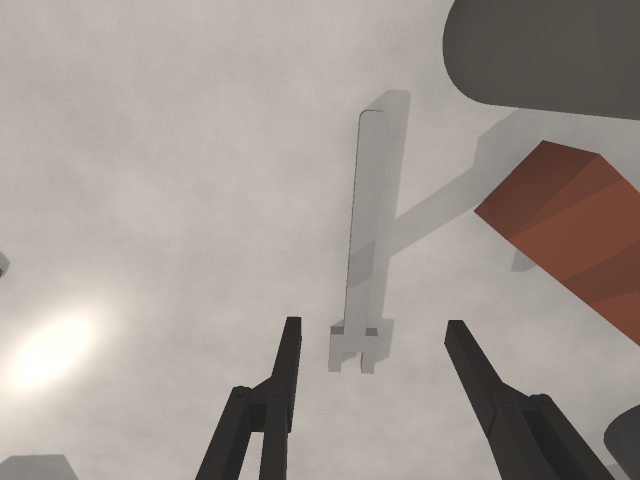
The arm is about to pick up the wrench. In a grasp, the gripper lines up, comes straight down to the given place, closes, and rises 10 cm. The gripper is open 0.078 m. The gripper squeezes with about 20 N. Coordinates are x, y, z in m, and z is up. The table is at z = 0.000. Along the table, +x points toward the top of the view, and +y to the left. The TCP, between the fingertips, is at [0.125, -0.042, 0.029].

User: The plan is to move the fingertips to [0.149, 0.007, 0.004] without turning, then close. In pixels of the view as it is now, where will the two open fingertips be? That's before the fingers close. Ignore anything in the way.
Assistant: [220, 266] and [353, 268]

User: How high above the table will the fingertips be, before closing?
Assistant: 0.004 m

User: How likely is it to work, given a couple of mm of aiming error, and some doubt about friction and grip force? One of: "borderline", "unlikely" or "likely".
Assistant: unlikely

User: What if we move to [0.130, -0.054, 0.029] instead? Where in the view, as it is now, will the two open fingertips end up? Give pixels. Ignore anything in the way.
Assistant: [322, 321] and [468, 324]

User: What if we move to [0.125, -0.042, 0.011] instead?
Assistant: [303, 309] and [436, 312]
